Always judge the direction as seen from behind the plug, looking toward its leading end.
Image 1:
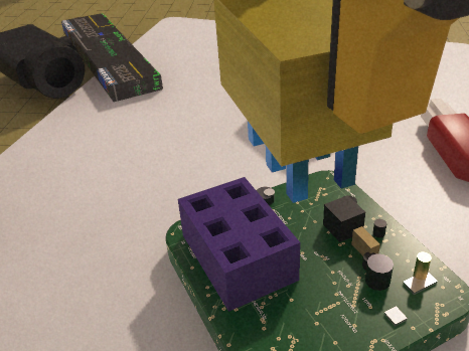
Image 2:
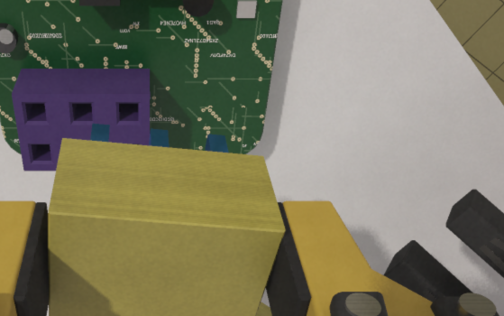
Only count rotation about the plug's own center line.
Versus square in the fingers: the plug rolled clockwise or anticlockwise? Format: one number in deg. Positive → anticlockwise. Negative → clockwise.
-6
